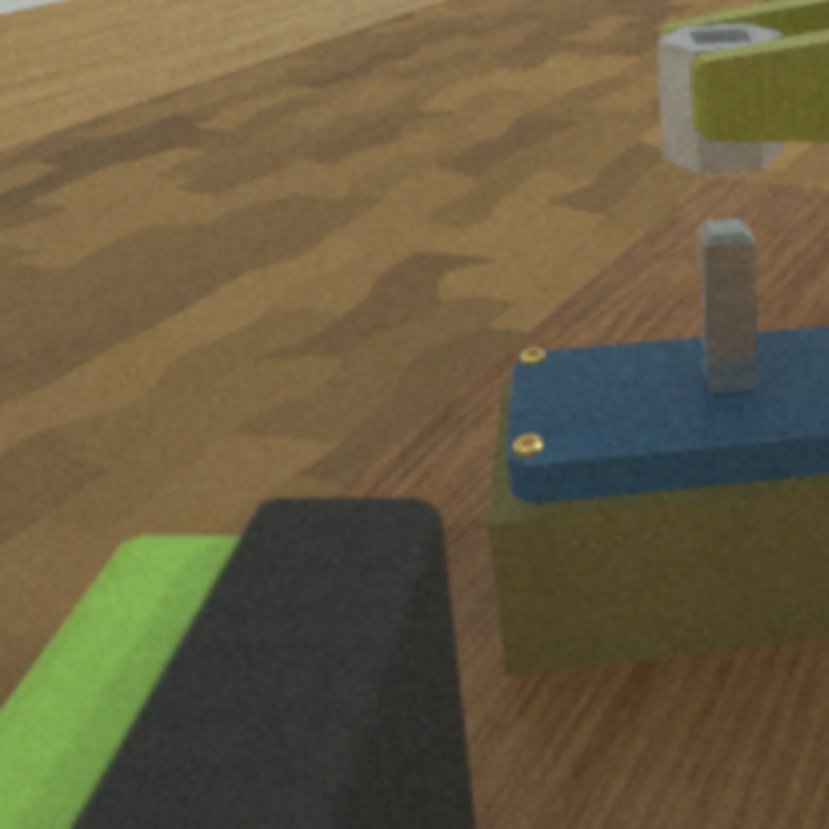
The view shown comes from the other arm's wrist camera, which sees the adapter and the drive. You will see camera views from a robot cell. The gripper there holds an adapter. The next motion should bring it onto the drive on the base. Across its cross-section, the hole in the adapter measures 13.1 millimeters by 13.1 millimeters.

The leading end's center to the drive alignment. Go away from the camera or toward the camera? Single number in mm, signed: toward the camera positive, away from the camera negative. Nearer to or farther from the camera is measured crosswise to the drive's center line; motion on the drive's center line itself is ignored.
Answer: 0
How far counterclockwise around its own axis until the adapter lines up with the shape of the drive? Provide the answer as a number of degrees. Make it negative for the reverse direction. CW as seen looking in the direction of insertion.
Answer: 0
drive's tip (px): (726, 226)
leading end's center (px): (723, 154)
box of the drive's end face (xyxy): [702, 217, 750, 236]
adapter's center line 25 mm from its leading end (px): (720, 53)
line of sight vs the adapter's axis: 71°
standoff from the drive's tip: 19 mm
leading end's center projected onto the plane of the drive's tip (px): (725, 226)
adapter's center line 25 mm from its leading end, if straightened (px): (720, 53)
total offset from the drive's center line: 0 mm
